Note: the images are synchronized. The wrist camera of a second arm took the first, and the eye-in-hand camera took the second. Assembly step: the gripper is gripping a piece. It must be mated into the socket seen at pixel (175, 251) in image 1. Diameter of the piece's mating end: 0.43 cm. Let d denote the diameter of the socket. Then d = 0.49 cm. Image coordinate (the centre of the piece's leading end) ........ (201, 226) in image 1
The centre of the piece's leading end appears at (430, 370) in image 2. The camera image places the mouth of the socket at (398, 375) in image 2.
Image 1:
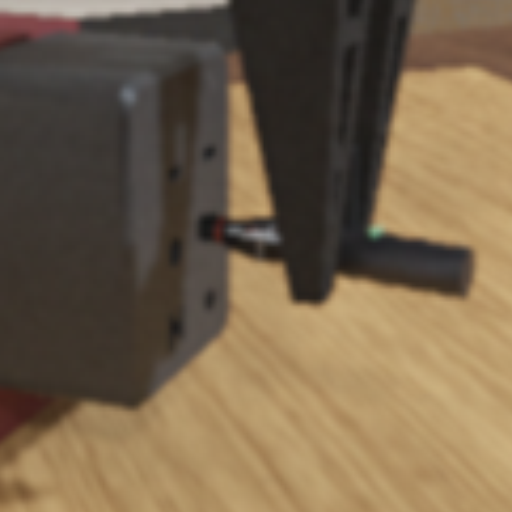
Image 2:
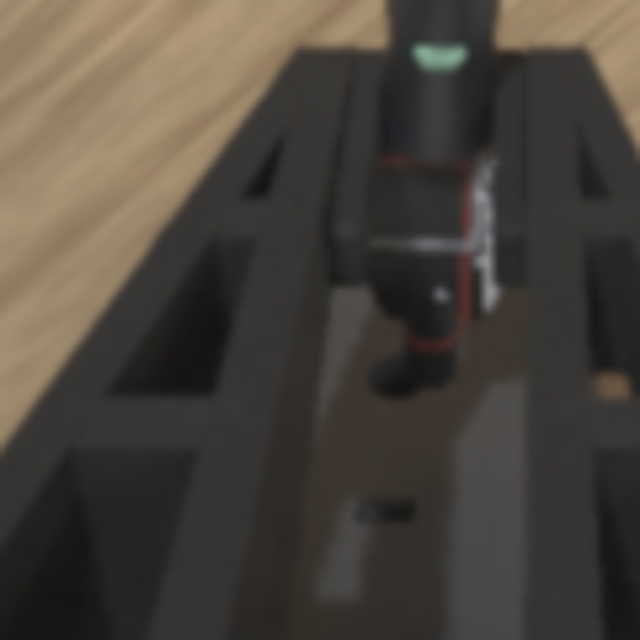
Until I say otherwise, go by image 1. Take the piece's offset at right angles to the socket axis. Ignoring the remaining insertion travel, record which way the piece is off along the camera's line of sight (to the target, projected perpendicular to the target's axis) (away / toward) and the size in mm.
Toward, 4.8 mm

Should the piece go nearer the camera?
No

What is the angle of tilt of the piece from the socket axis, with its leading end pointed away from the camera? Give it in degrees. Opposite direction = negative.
+2

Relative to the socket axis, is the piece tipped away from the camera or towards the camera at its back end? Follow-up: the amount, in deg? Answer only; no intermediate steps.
2 deg towards

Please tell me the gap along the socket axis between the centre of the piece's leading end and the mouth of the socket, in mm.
5.8

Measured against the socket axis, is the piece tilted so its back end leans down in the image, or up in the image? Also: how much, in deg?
3 deg down

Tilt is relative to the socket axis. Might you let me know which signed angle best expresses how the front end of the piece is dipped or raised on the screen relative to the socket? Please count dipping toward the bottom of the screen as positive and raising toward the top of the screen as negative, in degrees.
-3°

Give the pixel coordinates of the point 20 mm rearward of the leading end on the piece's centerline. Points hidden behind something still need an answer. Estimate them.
(321, 247)

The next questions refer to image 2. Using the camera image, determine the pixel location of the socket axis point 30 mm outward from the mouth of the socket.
(389, 38)

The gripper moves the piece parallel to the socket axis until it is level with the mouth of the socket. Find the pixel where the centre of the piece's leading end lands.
(431, 434)

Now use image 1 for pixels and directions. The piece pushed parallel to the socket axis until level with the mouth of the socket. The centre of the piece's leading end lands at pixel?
(167, 221)

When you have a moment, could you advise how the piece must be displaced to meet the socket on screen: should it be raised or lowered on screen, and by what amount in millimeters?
Lowered, 4.5 mm

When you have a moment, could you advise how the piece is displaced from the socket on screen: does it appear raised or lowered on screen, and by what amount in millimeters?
Raised, 4.5 mm
